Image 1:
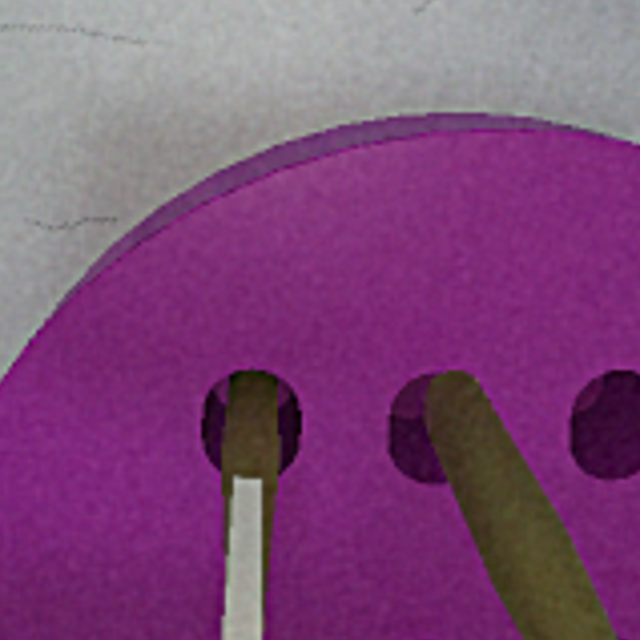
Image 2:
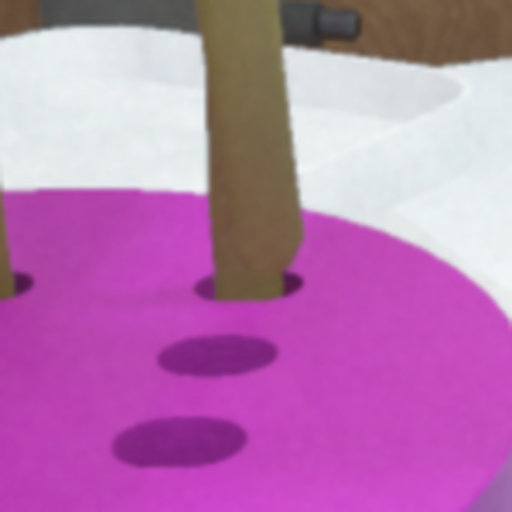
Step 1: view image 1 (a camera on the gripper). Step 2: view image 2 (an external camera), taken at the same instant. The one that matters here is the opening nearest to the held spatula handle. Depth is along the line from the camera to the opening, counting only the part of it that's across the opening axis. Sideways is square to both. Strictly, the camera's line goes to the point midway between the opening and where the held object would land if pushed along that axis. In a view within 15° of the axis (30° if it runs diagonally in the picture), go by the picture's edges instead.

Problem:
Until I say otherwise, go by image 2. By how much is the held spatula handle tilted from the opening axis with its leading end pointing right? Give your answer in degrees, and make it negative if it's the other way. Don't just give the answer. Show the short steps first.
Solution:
Leading end at (270, 266)
30 mm back along its center line: (243, 52)
If it were straight, that would be at (255, 50)
The difference has a component of 12.6 px left
At about 7.74 px/mm, that's 12.6 / 7.74 = 1.6 mm
Its back end leans asin(1.6 / 30) = 3° that way, so its leading end points right
Answer: +3
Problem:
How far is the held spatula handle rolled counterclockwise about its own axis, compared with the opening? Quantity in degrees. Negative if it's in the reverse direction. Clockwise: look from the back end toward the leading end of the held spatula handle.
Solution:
+2
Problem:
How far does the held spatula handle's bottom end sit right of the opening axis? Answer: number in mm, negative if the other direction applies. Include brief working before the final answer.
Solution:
Leading end at (270, 266), opening at (217, 355)
Gap along the axis ≈ 13.0 mm
Pushed straight in, it lands at (276, 353)
Its miss has a component of 58.4 px right
Scale that way ≈ 7.27 px/mm
Offset = 58.4 / 7.27 = 8.0 mm
Answer: +8.0
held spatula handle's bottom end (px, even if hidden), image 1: (448, 398)
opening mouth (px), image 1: (437, 429)
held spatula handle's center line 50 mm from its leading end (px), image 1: (529, 556)
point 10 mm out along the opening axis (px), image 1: (446, 450)
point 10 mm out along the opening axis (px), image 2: (212, 288)
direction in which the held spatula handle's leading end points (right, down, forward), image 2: [0.09, 0.93, 0.34]
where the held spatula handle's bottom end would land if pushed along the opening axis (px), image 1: (436, 374)
